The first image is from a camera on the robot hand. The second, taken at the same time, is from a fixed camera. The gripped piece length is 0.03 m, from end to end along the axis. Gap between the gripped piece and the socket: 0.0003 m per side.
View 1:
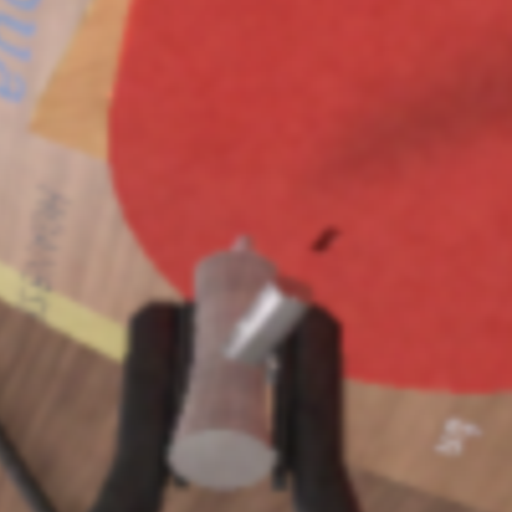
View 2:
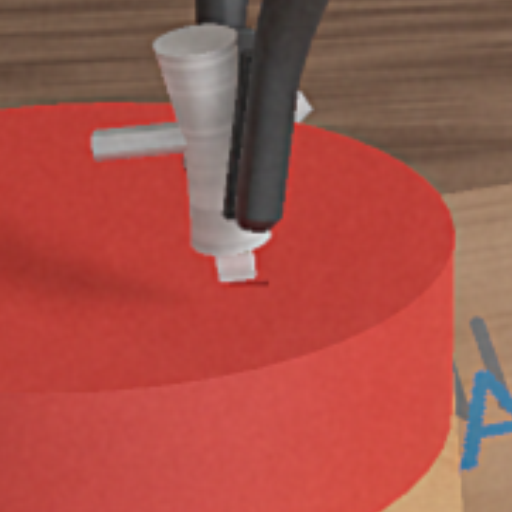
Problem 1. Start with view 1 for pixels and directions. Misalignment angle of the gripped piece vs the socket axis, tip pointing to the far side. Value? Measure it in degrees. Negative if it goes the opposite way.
8

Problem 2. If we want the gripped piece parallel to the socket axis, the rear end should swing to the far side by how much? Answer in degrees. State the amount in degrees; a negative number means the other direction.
8

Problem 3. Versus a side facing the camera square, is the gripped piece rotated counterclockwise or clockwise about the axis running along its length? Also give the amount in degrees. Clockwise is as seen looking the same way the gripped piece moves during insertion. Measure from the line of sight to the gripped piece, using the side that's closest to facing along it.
Can't tell exactly from this view: probably between 35 degrees clockwise and 19 degrees counterclockwise. I'd look again from closer, or from another side.

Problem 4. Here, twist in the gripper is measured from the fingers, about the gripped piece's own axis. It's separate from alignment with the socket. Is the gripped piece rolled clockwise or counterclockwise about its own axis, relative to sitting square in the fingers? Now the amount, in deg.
Hard to tell from this view: probably between 40 degrees clockwise and 8 degrees clockwise. A closer look or another angle would help.

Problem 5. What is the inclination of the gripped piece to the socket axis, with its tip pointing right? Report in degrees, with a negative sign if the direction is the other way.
1

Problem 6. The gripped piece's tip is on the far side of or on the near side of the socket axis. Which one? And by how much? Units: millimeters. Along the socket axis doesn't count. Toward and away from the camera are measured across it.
near side, 5 mm

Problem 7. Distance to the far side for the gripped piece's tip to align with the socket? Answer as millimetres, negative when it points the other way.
5

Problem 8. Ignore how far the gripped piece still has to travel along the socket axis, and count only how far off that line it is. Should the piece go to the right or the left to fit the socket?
It should go to the right.

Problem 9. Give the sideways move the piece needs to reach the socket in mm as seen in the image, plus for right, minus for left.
+9 mm

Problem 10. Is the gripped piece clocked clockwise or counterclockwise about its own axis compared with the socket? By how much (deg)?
Can't tell exactly from this view: probably between 10 degrees clockwise and 22 degrees counterclockwise. A closer look or another angle would help.
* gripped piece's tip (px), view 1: (240, 247)
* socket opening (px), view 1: (326, 240)
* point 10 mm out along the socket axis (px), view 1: (326, 308)
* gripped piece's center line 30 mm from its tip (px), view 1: (221, 458)
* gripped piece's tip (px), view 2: (238, 278)
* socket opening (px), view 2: (248, 282)
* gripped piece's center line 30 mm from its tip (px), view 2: (195, 41)
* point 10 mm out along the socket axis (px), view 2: (246, 206)
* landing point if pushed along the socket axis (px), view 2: (239, 317)
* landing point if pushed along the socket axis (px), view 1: (242, 212)

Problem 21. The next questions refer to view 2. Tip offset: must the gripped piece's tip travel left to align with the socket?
no
